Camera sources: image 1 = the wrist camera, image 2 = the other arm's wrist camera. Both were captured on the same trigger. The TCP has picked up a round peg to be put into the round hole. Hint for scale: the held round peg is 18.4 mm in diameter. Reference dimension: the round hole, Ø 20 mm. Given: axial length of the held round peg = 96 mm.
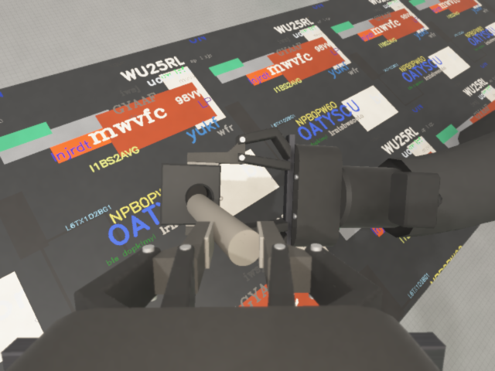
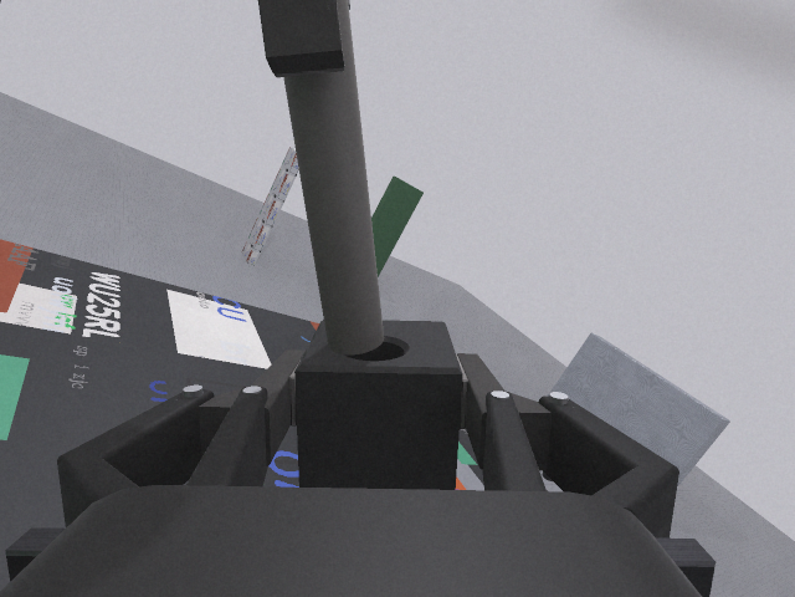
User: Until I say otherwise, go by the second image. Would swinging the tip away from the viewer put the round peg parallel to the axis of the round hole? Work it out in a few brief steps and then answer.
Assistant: If it were straight, the round peg would be seen about 70° from end-on
It's seen about 61° from end-on
Its back end leans 70 - 61 = 9° toward the viewer, so its tip points away from the viewer
Answer: no
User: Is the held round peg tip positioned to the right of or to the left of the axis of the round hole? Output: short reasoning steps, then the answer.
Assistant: Tip at [356, 340], round hole at [373, 347]
Gap along the axis ≈ 1.9 mm
Pushed straight in, it lands at [356, 345]
Its miss has a component of 17.8 px to the left
Scale that way ≈ 3.06 px/mm
Offset = 17.8 / 3.06 = 5.8 mm
Answer: left
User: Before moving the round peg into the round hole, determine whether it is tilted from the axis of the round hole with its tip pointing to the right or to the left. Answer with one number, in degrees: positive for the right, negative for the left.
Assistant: 7
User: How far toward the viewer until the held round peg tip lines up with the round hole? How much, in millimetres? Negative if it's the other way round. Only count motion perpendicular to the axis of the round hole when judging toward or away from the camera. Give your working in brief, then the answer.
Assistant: Tip at [356, 340], round hole at [373, 347]
Gap along the axis ≈ 1.9 mm
Pushed straight in, it lands at [356, 345]
Its miss has a component of 1.6 px away from the viewer
Scale that way ≈ 1.1 px/mm
Offset = 1.6 / 1.1 = 1.5 mm
Answer: 1.5
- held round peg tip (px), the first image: [198, 205]
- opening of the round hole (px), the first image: [199, 197]
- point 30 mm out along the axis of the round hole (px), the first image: [203, 201]
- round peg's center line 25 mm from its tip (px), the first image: [206, 212]
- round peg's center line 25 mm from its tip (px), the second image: [346, 268]
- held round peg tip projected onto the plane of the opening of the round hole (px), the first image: [198, 205]
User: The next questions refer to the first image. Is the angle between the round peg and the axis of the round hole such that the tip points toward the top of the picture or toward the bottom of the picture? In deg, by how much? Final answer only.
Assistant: 6° up
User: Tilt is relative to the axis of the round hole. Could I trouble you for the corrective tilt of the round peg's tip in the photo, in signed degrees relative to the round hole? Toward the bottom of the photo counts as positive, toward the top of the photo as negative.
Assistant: +6°
